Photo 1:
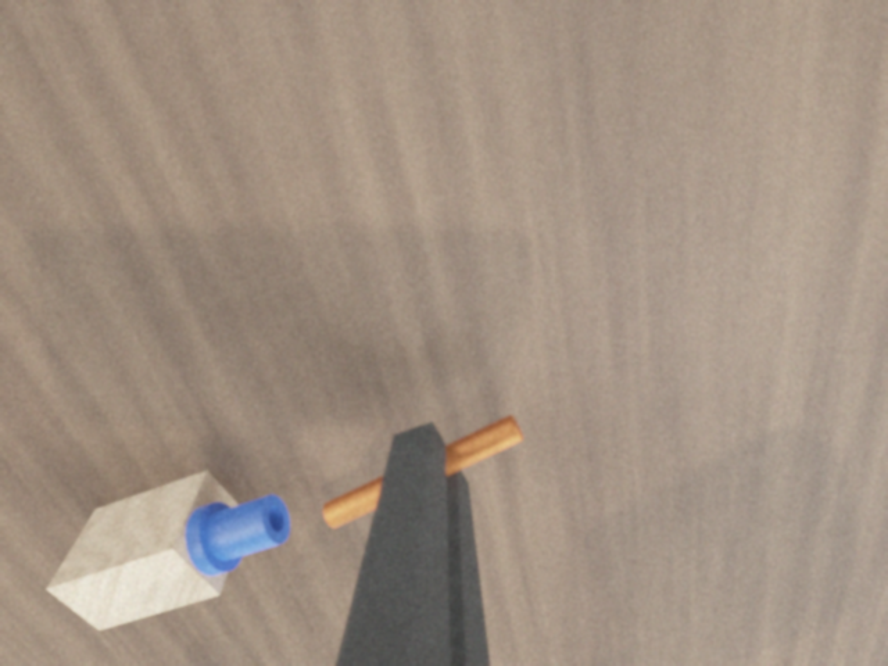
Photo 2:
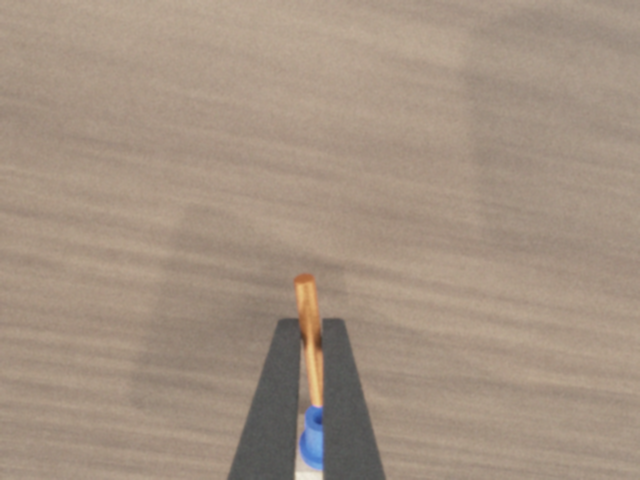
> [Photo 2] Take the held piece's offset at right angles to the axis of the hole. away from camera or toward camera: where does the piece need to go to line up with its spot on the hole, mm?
away from camera, 3.5 mm
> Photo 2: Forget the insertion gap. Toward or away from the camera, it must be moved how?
Away from the camera
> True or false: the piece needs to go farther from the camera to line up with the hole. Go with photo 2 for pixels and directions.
True
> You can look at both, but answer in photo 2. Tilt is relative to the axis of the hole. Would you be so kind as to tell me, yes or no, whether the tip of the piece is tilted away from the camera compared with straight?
No
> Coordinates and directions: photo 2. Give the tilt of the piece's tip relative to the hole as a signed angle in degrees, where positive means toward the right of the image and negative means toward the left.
+5°
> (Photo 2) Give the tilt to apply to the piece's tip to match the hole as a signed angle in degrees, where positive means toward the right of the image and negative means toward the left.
-5°
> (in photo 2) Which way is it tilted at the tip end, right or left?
right
